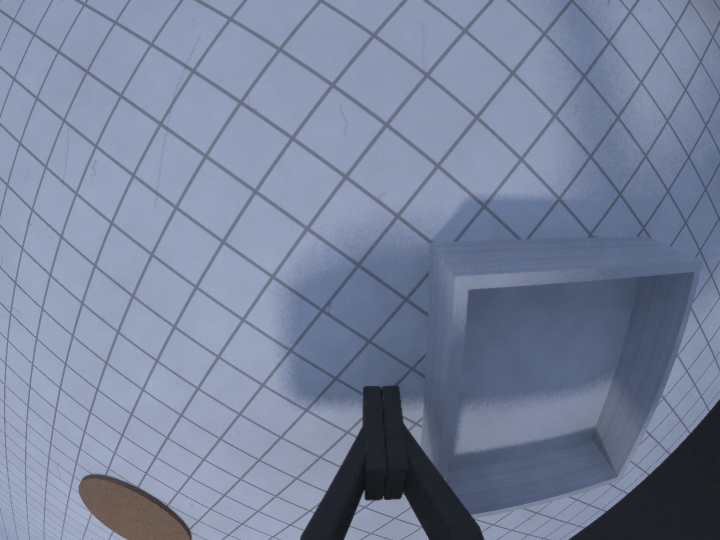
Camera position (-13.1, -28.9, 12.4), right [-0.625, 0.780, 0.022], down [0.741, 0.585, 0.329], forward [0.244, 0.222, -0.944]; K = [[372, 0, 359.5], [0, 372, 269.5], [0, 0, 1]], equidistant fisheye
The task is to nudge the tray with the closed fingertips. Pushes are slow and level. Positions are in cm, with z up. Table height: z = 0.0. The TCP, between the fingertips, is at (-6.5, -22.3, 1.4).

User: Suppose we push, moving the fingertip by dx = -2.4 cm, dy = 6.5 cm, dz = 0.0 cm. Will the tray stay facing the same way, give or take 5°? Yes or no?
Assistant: No
